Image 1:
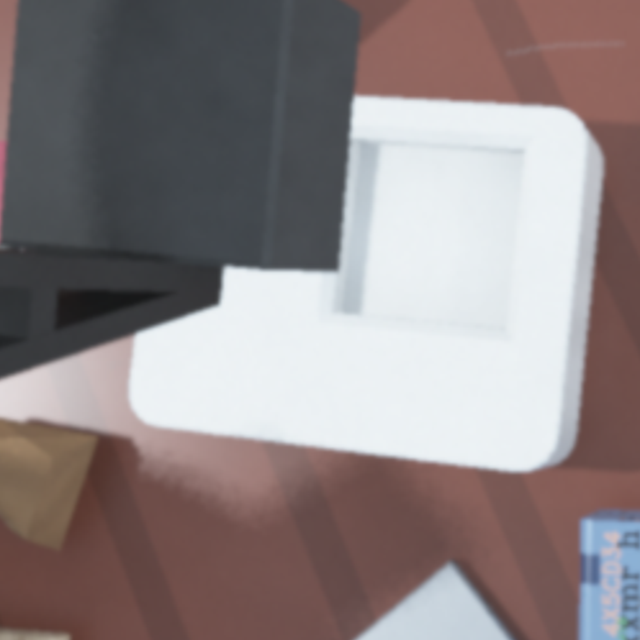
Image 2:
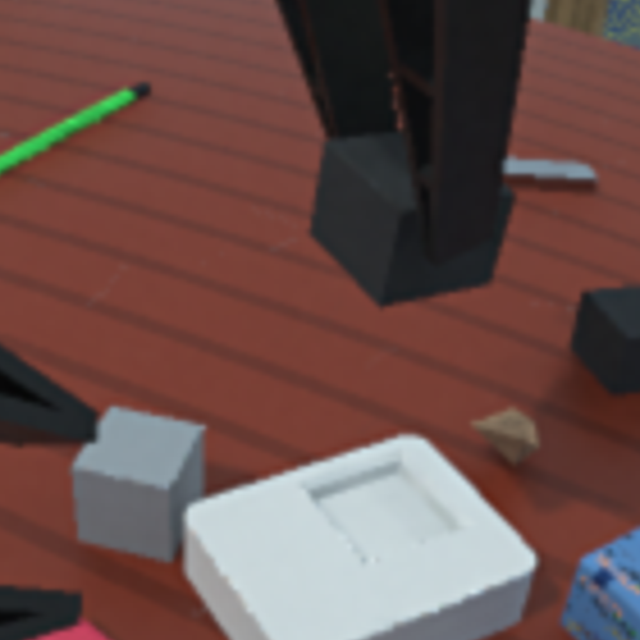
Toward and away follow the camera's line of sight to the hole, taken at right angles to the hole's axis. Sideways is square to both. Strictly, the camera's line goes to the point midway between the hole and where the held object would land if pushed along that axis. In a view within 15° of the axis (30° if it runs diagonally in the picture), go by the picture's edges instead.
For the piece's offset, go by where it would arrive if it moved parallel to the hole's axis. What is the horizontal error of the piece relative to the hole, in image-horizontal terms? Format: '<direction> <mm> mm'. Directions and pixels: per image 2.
left 4.9 mm
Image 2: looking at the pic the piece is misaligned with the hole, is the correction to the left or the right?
to the right
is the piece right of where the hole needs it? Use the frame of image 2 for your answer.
no
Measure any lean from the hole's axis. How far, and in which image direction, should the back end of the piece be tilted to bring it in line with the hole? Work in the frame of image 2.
4.8° to the left
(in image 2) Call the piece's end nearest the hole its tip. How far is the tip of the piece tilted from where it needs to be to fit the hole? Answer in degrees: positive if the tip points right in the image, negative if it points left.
-4.8°
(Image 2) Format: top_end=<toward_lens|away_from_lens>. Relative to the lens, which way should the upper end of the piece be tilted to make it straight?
top_end=away_from_lens
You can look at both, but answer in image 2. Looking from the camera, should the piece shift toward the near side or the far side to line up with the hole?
Far side
